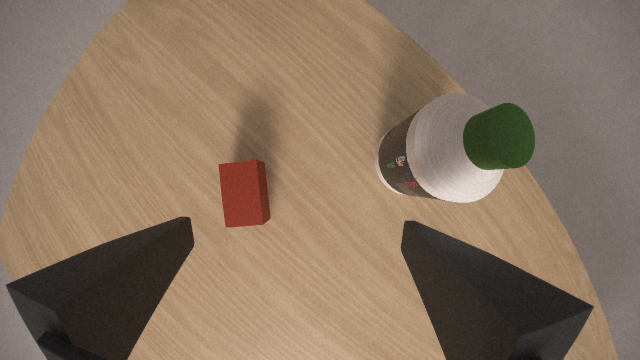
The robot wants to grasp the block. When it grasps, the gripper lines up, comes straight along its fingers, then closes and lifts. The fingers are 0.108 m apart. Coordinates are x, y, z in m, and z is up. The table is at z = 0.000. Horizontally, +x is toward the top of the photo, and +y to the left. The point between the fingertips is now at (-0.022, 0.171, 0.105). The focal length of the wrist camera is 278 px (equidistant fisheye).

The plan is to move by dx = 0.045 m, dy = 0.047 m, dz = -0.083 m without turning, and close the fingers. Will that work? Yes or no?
Yes
